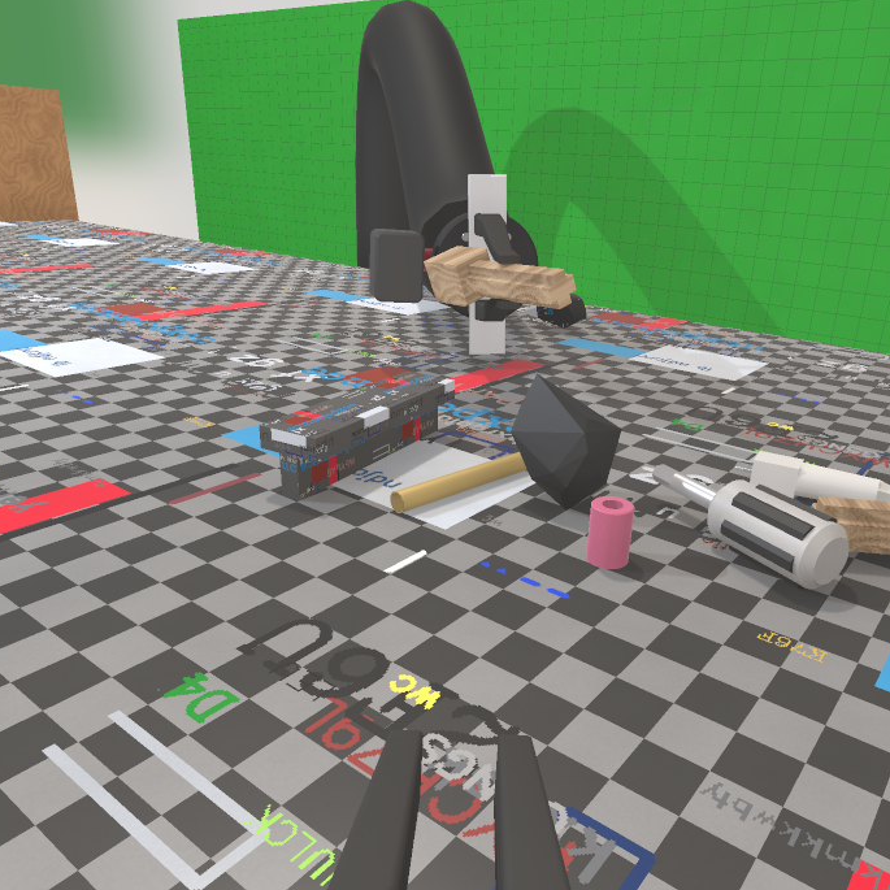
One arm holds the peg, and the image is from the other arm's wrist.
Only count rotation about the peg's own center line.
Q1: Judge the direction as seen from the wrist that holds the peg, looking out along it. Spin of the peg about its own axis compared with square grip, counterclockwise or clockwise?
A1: Clockwise
